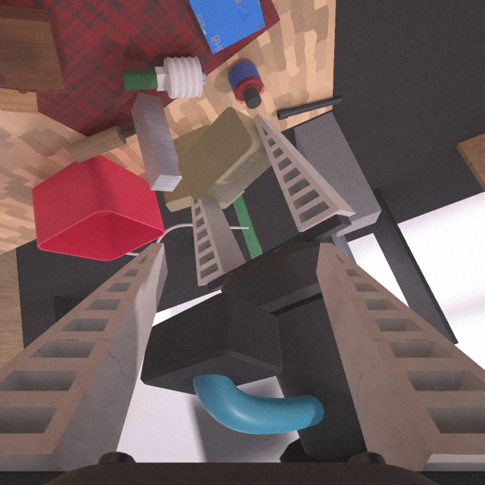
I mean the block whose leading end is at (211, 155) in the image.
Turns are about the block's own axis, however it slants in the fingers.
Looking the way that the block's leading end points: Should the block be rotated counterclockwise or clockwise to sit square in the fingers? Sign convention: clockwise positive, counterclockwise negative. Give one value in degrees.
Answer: -6.6
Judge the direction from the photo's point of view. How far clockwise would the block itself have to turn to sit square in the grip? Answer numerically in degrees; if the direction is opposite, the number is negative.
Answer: +6.6
